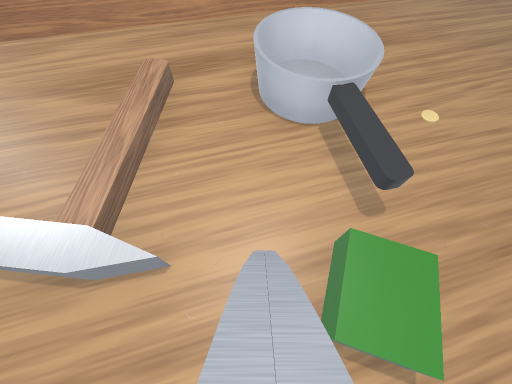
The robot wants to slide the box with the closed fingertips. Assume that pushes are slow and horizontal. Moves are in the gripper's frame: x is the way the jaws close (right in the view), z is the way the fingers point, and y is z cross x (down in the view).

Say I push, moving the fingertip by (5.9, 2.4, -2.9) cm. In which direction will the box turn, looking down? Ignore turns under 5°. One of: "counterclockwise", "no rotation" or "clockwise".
counterclockwise
